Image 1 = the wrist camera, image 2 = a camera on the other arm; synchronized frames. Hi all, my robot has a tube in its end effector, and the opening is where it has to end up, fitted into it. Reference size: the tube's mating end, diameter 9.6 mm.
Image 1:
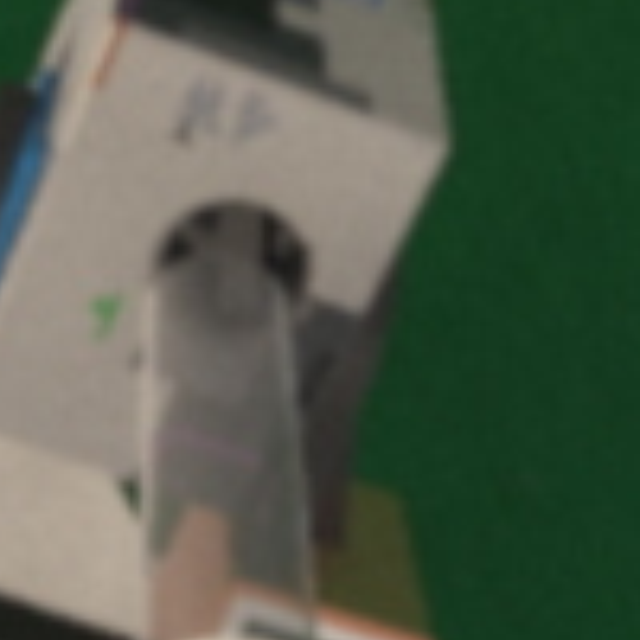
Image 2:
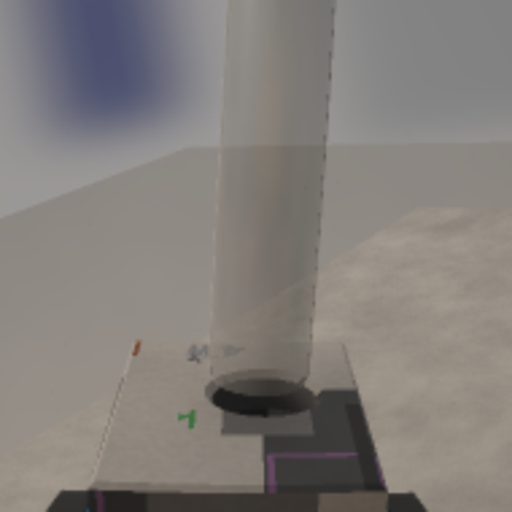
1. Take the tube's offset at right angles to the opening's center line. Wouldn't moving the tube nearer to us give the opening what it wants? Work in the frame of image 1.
Yes

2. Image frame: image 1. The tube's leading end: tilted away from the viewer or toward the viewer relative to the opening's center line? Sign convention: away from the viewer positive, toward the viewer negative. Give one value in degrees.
0
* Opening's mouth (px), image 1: (235, 275)
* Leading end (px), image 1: (215, 308)
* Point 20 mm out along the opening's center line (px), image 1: (226, 437)
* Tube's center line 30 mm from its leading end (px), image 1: (224, 577)
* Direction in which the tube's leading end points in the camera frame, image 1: [-0.03, -0.42, 0.91]
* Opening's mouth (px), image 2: (264, 391)
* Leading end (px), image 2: (258, 378)
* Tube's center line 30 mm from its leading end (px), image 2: (278, 60)
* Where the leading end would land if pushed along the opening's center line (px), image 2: (257, 399)
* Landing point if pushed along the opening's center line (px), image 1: (216, 292)

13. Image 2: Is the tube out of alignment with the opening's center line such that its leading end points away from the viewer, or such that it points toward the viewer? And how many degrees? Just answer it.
Toward, 1°

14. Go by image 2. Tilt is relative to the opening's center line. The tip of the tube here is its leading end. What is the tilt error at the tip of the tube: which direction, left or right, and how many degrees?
Left, 3°

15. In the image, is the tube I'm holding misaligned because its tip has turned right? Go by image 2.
No
